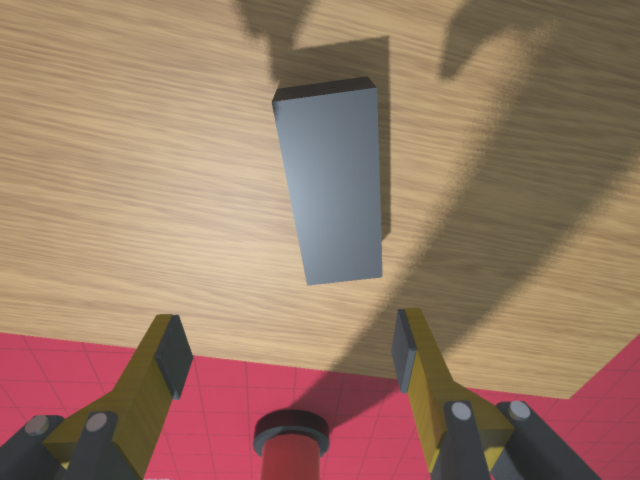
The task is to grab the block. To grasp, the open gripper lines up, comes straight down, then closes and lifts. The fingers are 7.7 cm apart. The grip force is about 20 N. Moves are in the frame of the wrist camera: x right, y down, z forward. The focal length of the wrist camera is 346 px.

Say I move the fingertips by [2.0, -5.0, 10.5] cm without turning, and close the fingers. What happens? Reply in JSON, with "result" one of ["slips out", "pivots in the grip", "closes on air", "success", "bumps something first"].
{"result": "success"}

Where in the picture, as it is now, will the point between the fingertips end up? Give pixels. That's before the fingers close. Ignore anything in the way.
[333, 217]

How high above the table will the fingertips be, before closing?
1.6 cm
